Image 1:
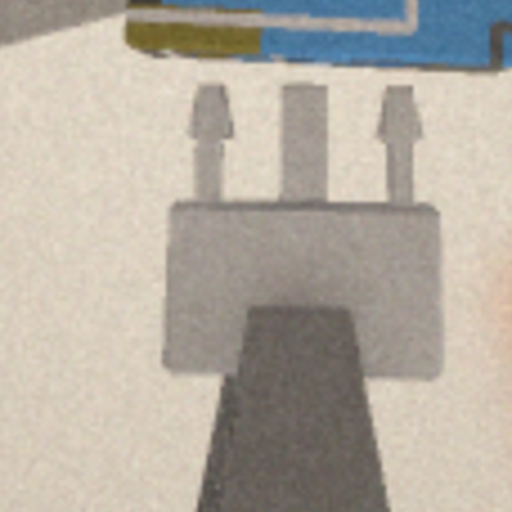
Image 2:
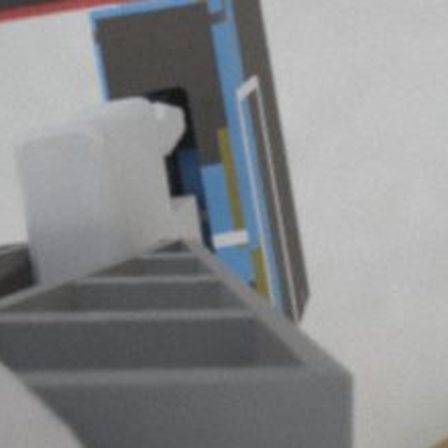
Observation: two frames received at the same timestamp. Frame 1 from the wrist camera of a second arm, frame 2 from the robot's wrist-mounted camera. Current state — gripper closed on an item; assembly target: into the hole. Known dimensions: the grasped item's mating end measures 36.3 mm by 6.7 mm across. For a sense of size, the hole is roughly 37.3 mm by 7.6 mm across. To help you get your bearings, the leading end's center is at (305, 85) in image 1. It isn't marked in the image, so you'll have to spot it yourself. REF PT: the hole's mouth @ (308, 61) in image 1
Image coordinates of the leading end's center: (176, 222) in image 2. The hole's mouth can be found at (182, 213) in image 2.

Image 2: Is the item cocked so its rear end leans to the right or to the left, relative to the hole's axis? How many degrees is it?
Left, 1°

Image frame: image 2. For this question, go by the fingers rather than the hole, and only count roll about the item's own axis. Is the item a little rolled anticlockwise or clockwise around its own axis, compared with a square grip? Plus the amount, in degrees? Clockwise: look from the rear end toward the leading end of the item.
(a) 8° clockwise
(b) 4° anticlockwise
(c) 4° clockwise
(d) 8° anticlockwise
d

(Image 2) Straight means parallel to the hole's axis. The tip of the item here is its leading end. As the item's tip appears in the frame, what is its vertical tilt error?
Tip tilted down

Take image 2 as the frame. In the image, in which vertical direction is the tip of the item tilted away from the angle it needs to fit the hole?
Down

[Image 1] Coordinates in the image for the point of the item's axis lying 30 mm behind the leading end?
(303, 292)

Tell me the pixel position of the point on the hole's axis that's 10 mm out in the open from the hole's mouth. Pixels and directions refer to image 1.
(305, 126)

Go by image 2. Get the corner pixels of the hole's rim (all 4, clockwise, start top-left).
(135, 93), (186, 85), (228, 331), (178, 340)

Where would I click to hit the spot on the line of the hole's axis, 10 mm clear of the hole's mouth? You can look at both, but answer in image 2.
(165, 232)

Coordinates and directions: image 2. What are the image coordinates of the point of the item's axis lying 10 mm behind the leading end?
(158, 240)

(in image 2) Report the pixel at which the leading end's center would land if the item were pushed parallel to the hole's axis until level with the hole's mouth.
(182, 215)

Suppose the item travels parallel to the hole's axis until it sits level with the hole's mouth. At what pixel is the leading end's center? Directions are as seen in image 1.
(306, 60)
